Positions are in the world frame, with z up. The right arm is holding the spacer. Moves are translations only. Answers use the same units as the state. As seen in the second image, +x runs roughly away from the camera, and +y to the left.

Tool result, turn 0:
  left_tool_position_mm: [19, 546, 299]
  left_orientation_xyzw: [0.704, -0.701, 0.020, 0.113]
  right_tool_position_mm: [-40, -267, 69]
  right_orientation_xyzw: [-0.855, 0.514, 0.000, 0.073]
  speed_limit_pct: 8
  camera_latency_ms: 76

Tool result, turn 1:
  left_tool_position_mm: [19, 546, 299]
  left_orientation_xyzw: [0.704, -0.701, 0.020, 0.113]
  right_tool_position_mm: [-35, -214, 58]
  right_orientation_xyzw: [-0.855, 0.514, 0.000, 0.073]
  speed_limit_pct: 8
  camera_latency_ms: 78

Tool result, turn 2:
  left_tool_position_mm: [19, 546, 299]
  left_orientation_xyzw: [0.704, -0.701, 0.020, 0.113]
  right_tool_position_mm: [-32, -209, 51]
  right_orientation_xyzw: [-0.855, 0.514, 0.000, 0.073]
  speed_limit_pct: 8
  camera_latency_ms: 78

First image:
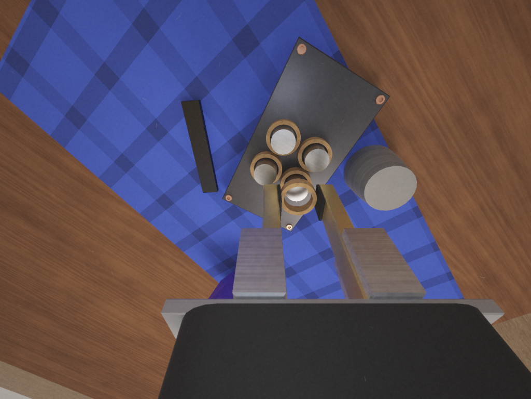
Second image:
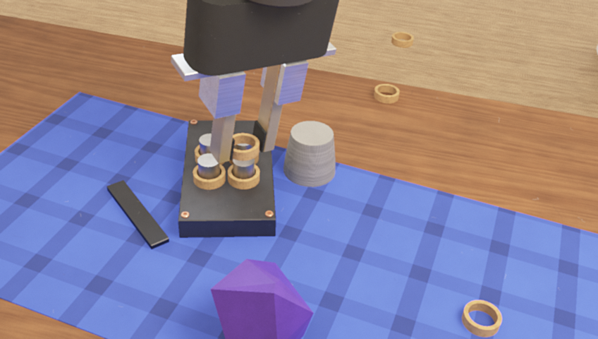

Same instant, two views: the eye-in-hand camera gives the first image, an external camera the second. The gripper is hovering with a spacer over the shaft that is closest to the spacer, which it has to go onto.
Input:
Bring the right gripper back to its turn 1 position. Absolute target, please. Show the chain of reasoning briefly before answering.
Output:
Now at [-32, -209, 51]
Move by [-3, -5, 7]
x: -32 - 3 = -35
y: -209 - 5 = -214
z: 51 + 7 = 58
Answer: [-35, -214, 58]
